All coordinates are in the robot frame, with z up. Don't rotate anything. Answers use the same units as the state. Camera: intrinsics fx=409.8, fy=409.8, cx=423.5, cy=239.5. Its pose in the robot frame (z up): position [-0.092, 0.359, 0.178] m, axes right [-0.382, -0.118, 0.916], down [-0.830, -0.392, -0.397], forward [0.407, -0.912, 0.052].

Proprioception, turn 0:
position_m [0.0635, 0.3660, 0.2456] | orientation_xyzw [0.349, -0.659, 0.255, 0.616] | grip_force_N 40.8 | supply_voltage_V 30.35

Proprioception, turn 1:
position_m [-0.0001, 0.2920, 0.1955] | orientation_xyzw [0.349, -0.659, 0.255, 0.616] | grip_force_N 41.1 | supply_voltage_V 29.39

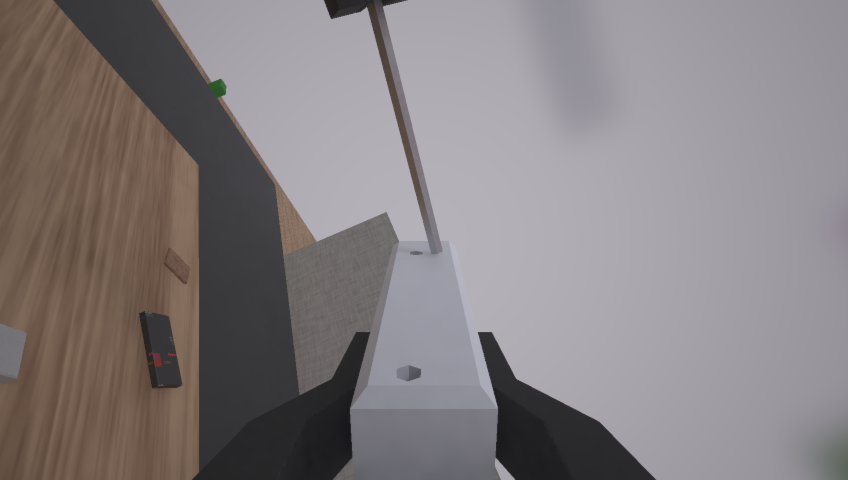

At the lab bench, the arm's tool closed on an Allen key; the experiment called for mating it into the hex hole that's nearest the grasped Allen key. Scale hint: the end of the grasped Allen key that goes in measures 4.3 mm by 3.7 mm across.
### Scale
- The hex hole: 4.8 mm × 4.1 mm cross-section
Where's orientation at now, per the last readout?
[0.349, -0.659, 0.255, 0.616]

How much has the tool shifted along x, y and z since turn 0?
[-0.0636, -0.0740, -0.0501]

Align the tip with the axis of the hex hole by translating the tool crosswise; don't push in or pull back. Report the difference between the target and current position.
[0.0044, -0.0015, -0.0057]
